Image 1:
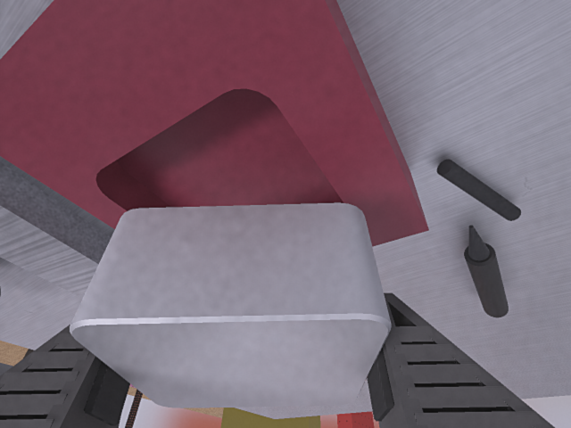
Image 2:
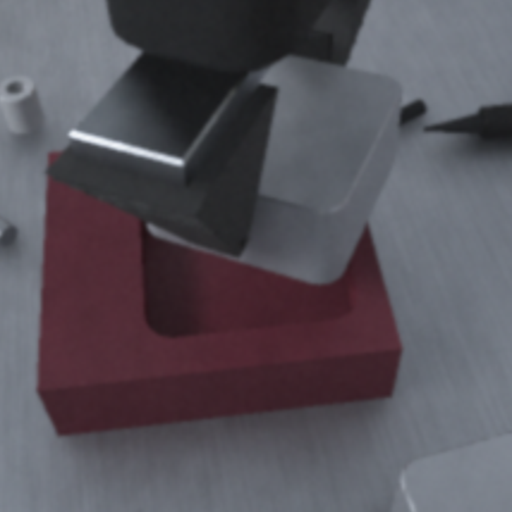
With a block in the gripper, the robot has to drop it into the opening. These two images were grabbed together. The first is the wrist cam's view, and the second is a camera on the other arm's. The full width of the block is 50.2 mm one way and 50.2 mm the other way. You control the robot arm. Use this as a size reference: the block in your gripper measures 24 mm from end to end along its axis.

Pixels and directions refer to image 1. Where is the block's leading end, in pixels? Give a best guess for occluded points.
x=252, y=274

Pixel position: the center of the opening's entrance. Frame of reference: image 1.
x=232, y=208

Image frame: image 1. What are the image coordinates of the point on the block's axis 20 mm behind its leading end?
x=246, y=356

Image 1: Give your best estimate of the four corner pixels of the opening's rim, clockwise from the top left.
x=83, y=180, x=254, y=73, x=364, y=233, x=221, y=277

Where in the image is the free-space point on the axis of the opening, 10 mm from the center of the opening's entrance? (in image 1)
x=226, y=237

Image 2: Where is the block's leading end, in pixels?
x=274, y=192

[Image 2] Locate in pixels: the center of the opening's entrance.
x=242, y=244

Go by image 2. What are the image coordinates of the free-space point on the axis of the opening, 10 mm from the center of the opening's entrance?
x=241, y=219

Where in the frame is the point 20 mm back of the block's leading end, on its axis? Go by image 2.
x=272, y=130

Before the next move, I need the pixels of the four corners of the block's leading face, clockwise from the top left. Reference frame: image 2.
x=226, y=113, x=396, y=154, x=333, y=289, x=142, y=232

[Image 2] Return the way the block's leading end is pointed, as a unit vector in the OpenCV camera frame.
[0.05, 0.67, 0.74]

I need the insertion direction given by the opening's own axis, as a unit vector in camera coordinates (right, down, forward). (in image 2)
[0.04, 0.62, 0.78]

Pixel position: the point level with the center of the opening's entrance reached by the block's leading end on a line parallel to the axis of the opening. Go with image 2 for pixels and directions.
x=274, y=233

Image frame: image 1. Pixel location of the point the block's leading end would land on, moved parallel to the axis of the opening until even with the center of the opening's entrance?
x=259, y=223

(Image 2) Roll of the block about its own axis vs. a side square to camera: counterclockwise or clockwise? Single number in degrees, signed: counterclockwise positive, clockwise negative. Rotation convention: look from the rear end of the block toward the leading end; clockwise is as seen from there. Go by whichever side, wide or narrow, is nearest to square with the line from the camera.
-23.4

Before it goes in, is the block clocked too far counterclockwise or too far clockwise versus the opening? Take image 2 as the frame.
clockwise

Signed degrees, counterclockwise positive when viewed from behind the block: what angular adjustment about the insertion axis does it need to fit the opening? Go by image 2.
+30.1

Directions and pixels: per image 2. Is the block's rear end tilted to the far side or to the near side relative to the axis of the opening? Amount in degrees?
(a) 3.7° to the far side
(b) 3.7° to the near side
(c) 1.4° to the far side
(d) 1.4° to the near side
a

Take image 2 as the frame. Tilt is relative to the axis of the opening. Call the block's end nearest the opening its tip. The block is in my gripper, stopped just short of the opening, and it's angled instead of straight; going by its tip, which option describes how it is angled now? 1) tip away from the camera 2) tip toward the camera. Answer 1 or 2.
2

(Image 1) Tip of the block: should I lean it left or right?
Right.

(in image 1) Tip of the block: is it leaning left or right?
Left.
